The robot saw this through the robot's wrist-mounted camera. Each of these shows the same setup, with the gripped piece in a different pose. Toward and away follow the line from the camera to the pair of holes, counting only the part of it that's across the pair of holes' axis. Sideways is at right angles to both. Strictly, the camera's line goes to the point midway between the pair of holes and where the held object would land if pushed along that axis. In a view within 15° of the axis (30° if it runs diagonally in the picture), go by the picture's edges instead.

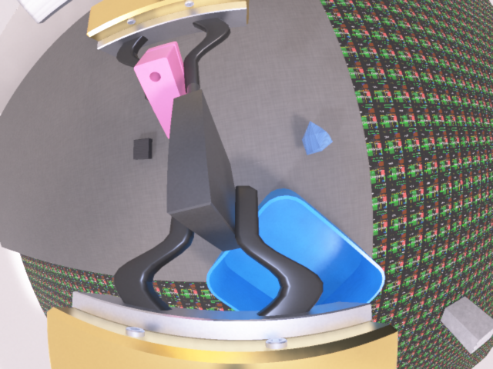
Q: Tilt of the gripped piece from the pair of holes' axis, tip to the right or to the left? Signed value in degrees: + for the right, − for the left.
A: -6.2
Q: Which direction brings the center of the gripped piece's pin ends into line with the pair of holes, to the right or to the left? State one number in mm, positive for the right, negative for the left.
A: -21
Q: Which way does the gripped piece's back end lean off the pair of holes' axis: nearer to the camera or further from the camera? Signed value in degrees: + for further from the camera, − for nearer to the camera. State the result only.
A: -3.2
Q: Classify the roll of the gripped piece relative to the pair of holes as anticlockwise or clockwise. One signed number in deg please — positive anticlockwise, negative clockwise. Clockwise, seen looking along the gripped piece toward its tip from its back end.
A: 4.9
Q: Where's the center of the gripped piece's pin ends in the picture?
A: (205, 115)
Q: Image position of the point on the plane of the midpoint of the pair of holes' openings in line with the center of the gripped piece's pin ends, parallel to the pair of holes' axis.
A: (206, 106)
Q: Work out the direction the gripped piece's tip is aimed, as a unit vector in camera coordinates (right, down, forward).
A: [-0.19, -0.86, 0.48]

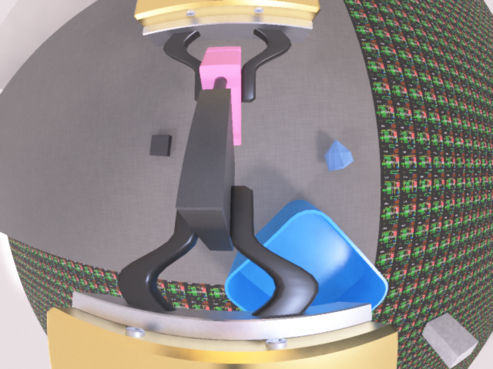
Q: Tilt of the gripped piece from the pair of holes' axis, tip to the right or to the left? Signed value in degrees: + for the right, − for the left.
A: 0.0
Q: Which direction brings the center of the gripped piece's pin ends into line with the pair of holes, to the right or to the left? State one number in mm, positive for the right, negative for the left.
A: 0
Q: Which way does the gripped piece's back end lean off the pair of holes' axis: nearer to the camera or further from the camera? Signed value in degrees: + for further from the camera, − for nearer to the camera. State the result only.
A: 0.0
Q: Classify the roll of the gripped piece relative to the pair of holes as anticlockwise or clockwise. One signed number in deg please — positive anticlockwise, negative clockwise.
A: 0.0
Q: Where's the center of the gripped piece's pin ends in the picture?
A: (223, 112)
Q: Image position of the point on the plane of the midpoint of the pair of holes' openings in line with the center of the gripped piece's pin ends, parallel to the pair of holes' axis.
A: (223, 111)
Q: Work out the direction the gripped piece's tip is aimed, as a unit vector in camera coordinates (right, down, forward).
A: [-0.02, -0.88, 0.47]

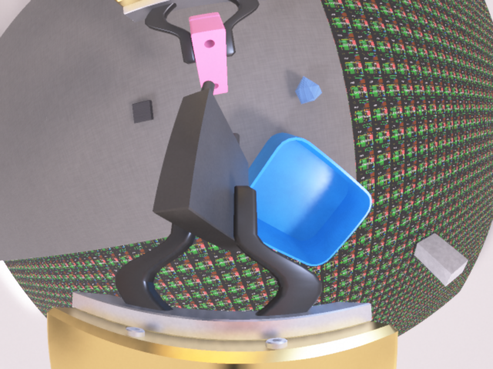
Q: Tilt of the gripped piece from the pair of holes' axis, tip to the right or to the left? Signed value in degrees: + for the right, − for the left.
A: 12.4
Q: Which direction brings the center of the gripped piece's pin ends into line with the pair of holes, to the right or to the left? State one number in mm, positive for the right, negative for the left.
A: 0
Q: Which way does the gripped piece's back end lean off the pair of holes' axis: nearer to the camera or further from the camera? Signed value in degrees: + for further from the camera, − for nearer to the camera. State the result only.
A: -15.9
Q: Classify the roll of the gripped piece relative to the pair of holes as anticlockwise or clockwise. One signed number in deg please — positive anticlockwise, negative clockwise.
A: 17.4
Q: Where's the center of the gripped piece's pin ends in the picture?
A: (223, 112)
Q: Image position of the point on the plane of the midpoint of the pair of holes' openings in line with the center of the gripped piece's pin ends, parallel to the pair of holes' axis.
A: (212, 67)
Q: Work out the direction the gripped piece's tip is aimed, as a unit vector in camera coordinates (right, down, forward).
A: [-0.02, -0.88, 0.47]

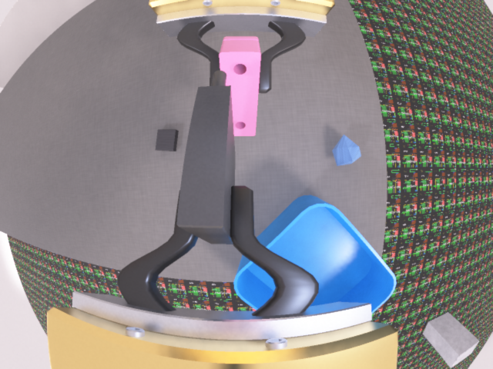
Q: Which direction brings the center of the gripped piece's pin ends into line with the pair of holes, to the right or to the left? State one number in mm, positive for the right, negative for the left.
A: 8
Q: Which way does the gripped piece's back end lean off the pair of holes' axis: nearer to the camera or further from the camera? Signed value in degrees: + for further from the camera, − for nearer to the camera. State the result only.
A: 8.2
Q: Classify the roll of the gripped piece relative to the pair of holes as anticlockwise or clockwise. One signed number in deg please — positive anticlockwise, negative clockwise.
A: 0.0
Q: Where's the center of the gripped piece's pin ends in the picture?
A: (223, 103)
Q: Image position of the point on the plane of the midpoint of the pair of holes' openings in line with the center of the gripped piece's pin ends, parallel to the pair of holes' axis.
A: (223, 97)
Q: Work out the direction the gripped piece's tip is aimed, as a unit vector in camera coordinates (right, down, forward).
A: [0.00, -0.94, 0.34]

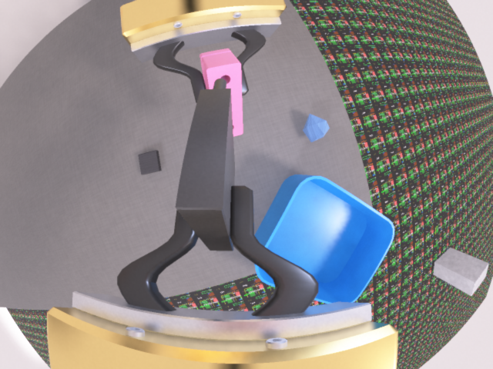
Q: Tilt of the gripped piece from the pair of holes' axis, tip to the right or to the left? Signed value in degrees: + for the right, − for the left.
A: 17.8
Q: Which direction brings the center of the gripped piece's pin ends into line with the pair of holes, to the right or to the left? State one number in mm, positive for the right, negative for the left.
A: 3
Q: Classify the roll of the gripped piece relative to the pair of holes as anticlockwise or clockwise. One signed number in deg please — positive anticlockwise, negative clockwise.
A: -1.3
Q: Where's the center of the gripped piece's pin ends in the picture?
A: (223, 112)
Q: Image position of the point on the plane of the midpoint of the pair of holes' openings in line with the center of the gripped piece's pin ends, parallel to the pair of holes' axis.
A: (217, 98)
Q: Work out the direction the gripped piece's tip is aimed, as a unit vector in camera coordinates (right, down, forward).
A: [-0.02, -0.88, 0.47]

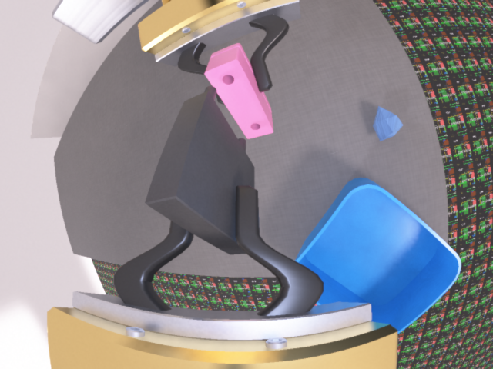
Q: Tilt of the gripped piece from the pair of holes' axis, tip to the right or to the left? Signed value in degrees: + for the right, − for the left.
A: 1.6
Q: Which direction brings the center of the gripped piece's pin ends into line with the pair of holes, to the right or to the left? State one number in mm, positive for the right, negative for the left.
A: 7
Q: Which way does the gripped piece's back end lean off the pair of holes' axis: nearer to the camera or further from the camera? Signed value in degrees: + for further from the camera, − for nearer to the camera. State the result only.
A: -5.1
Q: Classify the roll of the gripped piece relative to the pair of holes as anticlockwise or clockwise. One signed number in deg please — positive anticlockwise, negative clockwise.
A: -0.8
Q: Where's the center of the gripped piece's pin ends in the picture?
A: (227, 117)
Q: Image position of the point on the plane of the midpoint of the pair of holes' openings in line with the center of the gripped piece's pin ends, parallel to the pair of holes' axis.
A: (228, 107)
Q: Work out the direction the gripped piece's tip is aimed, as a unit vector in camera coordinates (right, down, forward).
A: [0.03, -0.84, 0.54]
